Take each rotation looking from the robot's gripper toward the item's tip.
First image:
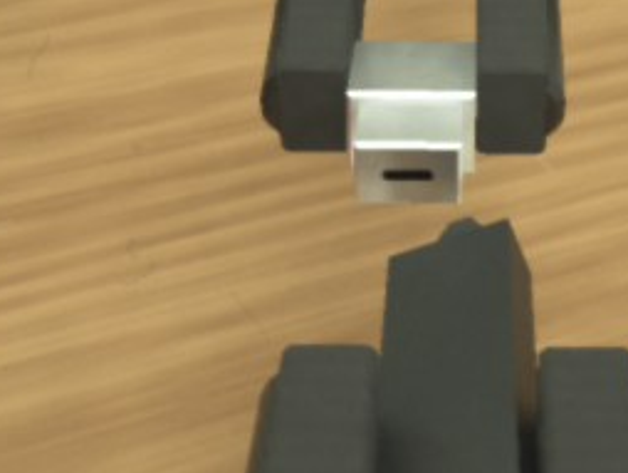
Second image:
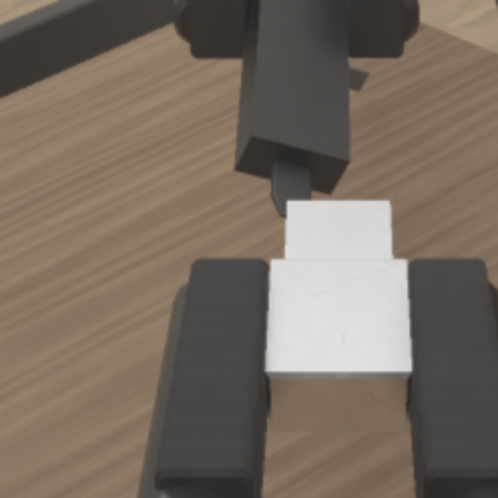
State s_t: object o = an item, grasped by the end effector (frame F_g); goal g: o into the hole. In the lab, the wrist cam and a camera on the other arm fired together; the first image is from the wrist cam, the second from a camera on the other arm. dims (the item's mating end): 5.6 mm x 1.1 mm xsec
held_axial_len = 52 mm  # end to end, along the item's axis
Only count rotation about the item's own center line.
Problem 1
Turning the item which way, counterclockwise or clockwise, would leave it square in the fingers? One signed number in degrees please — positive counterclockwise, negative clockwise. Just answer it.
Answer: -21
